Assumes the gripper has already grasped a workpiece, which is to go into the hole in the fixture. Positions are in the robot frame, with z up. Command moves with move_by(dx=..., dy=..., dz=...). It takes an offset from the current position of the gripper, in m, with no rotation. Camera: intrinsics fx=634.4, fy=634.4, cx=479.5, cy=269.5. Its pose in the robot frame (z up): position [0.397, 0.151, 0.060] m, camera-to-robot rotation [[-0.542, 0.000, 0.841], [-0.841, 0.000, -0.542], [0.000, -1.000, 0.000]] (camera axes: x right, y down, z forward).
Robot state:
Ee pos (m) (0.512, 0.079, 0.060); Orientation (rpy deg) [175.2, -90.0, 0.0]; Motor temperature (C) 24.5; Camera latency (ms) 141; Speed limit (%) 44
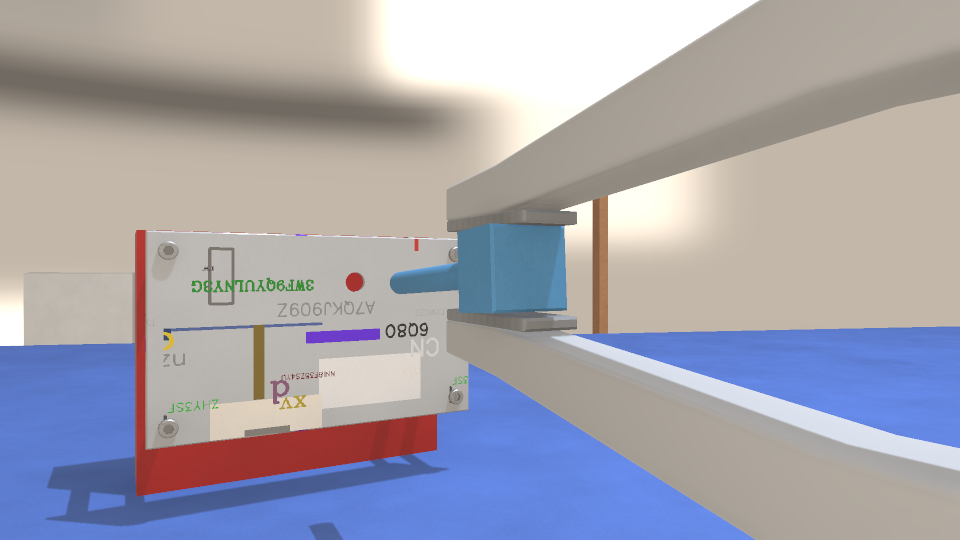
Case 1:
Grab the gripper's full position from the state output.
(0.512, 0.079, 0.060)
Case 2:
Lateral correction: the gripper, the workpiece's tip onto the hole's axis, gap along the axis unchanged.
move_by(dx=0.000, dy=0.001, dz=0.000)
